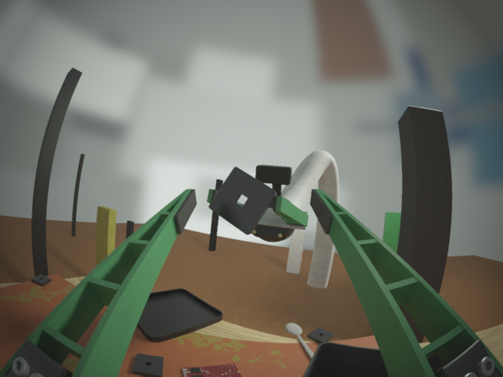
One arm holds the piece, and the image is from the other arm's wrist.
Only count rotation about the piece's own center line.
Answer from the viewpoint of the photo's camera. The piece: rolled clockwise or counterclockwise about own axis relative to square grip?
clockwise
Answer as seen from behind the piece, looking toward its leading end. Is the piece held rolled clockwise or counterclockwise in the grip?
counterclockwise
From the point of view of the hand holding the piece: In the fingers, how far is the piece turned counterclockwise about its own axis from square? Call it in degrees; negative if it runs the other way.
26
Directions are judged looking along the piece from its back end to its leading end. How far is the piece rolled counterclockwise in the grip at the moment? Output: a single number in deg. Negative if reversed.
26
